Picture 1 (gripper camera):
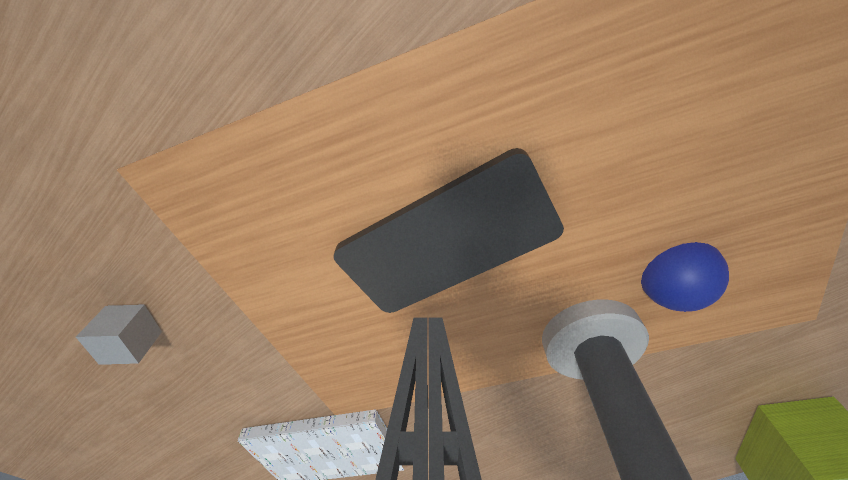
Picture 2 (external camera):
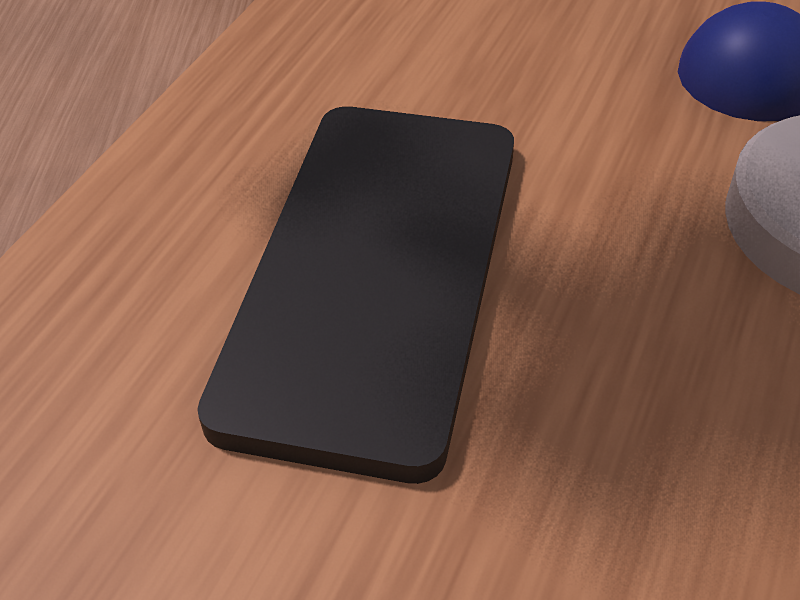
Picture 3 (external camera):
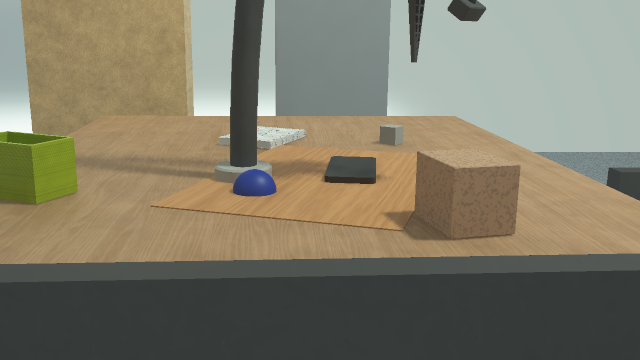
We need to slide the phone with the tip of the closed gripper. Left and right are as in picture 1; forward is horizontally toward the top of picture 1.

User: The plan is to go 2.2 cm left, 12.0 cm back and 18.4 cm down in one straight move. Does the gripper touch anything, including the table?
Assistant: Yes
